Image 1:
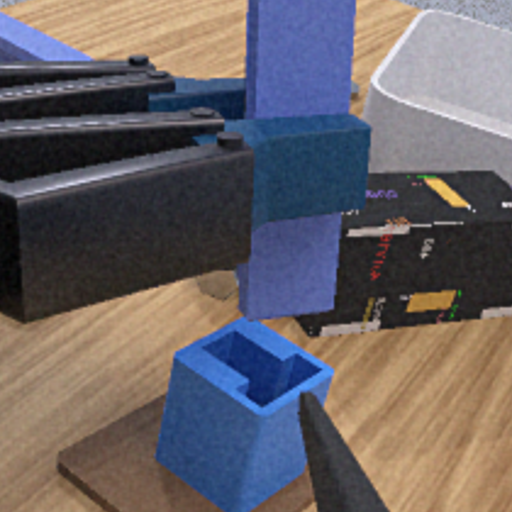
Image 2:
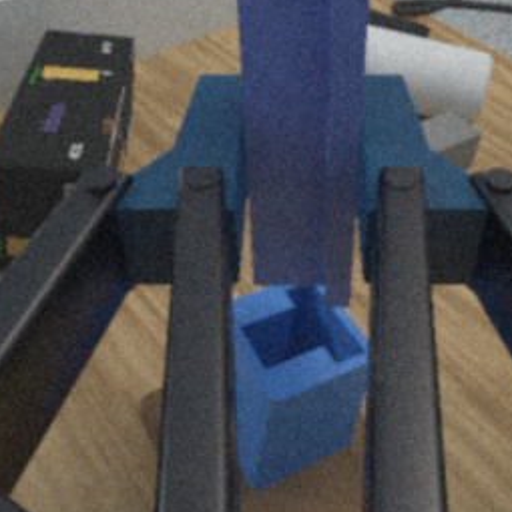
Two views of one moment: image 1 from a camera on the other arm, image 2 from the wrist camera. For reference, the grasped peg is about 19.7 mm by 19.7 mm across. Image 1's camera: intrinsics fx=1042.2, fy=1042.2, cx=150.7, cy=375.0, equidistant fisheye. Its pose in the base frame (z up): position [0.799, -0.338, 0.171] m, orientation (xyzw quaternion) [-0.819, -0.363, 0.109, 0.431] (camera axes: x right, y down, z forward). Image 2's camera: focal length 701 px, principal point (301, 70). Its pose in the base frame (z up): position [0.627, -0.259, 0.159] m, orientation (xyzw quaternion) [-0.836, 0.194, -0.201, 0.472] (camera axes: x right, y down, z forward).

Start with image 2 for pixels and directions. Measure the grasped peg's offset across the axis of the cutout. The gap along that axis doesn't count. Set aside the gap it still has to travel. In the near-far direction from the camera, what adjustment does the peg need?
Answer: Move it nearer the camera.
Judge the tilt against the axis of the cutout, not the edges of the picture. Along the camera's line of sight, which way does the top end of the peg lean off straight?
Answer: Toward the camera
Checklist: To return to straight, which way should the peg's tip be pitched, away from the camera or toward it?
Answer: The tip should be pitched 7° toward the camera.
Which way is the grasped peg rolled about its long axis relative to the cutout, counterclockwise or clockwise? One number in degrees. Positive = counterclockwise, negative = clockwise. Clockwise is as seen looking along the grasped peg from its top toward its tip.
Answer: -31
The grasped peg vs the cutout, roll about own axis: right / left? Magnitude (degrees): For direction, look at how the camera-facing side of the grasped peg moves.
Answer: 31° left
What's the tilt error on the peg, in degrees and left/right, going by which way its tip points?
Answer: 8° right
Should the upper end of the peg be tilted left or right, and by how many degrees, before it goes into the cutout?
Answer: Right, 8 degrees
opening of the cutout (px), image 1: (255, 363)
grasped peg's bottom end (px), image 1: (273, 298)
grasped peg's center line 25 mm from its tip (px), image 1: (279, 191)
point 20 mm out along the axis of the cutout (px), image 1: (273, 289)
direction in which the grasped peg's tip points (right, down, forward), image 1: [0.00, 0.86, 0.51]
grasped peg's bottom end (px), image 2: (301, 271)
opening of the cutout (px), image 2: (296, 330)
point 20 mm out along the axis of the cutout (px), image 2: (310, 264)
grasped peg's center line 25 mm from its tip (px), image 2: (301, 186)
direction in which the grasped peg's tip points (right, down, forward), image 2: [0.00, 0.83, 0.57]
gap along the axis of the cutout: 16 mm
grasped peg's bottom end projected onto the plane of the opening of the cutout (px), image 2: (290, 325)
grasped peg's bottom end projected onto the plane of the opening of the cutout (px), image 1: (258, 358)
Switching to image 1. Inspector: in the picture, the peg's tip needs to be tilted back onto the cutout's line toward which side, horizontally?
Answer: Left
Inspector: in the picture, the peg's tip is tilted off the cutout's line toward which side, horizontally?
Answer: Right
